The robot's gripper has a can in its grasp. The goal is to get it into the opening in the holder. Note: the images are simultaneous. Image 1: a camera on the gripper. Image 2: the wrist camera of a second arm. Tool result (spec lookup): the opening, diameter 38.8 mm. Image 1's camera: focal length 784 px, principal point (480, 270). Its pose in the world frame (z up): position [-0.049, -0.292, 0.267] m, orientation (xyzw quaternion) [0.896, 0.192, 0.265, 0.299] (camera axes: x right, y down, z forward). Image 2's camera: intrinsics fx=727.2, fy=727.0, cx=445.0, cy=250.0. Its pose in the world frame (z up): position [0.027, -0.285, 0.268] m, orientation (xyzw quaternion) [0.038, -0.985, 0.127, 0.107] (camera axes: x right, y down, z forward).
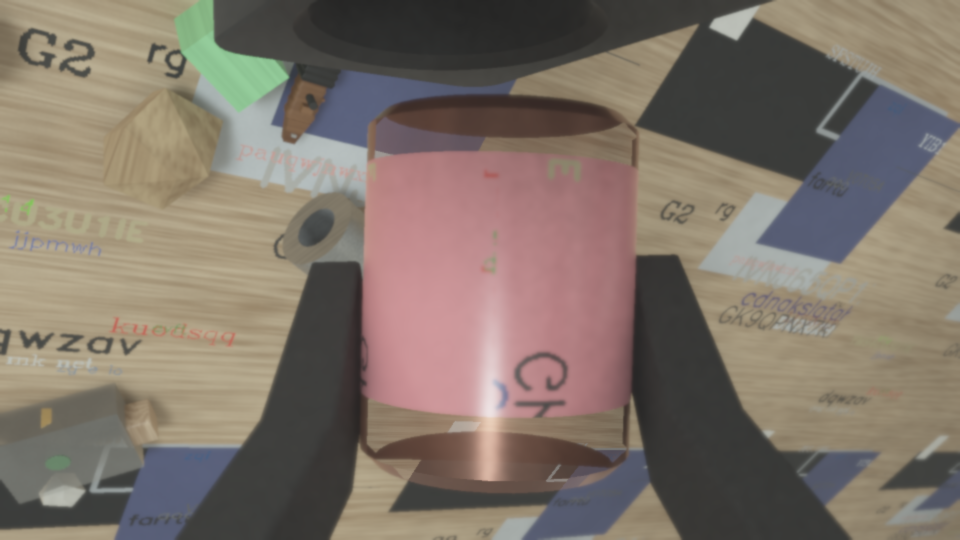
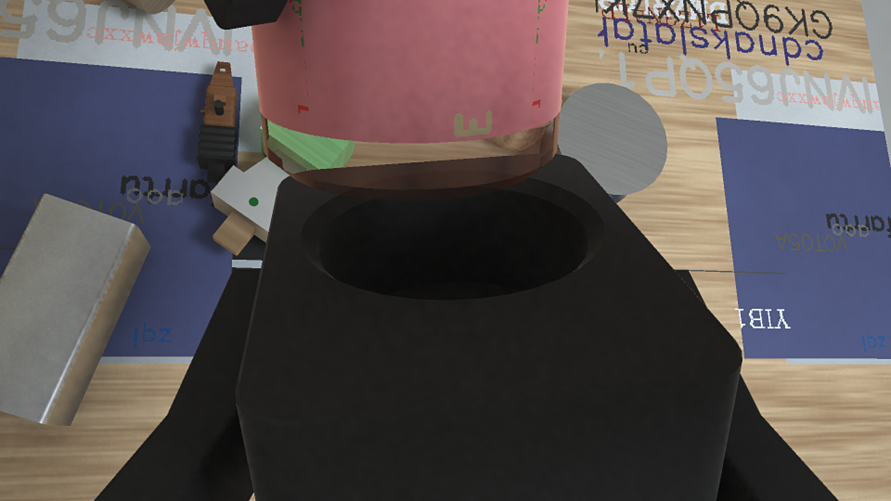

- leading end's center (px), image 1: (503, 119)
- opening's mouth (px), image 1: (451, 32)
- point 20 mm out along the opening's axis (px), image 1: (454, 177)
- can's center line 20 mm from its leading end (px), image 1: (499, 263)
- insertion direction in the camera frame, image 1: [-0.02, -1.00, -0.01]
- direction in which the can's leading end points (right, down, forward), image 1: [0.03, -1.00, -0.01]
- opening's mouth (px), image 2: (452, 223)
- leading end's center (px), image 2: (412, 155)
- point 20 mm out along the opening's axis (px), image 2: (448, 84)
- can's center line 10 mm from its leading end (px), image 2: (411, 77)
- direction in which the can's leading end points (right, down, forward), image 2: [-0.01, 0.91, 0.42]
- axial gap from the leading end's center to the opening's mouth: 12.0 mm
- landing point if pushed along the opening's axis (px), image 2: (416, 239)
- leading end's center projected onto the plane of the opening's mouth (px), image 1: (501, 31)

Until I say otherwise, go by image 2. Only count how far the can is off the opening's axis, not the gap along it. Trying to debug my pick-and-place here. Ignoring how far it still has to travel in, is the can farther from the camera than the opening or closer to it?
Closer

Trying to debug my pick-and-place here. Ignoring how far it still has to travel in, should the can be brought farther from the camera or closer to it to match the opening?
Farther

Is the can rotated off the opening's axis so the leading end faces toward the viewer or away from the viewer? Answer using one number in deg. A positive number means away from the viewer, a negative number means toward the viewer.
-2

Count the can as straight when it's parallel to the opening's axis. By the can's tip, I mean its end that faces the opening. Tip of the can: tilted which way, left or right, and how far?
2° to the left

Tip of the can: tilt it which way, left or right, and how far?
2° to the right

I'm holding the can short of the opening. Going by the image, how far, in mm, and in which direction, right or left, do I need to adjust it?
5.0 mm, right

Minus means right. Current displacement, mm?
5.0 mm

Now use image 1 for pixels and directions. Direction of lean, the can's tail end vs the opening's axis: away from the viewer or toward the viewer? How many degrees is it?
0 degrees

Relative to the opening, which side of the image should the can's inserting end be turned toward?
Left

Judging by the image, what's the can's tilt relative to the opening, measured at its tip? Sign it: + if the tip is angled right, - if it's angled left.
3°
